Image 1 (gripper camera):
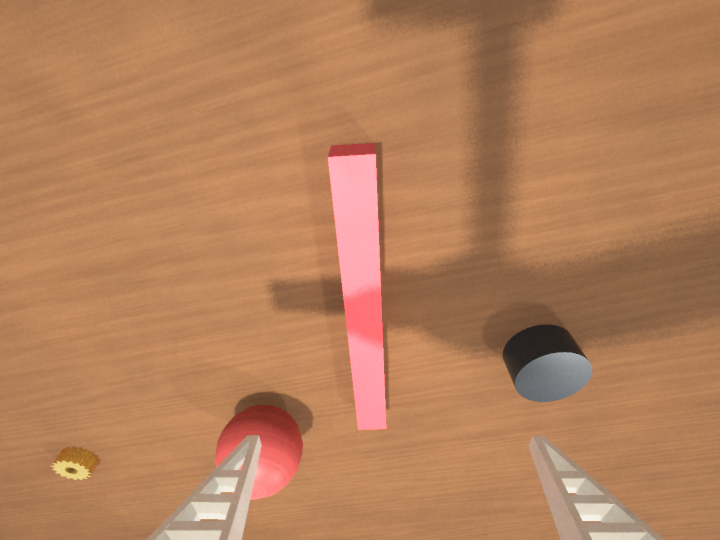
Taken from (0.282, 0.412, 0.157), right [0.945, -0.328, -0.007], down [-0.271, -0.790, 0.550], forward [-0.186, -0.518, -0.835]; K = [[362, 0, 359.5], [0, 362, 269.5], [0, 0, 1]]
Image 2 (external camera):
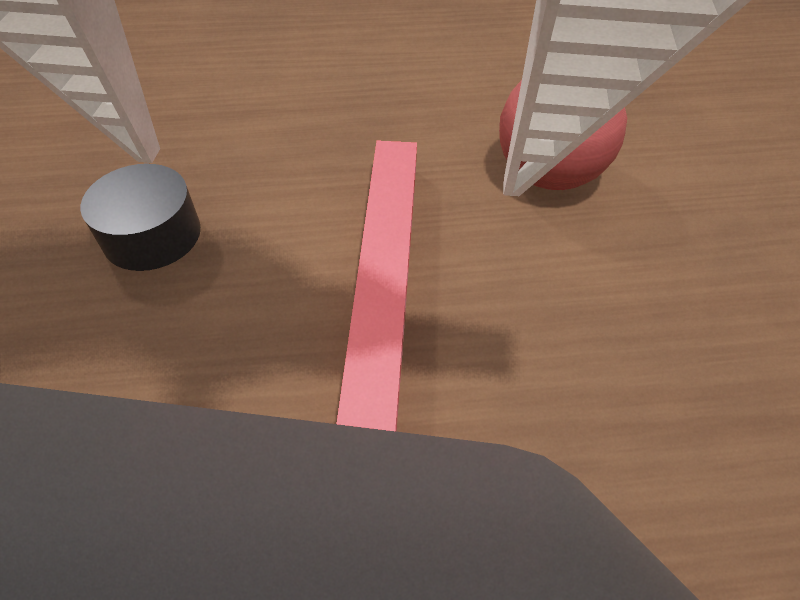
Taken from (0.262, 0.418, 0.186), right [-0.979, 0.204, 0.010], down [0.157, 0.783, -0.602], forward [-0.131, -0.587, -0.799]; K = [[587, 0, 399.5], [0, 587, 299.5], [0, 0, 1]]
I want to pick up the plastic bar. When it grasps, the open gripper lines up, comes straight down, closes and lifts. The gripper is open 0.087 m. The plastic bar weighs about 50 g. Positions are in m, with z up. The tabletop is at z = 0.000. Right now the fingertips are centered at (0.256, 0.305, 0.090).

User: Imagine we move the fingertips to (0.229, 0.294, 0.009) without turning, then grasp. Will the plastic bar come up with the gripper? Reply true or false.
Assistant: true

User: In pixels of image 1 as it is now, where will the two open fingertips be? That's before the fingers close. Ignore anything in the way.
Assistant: (259, 318) and (421, 318)
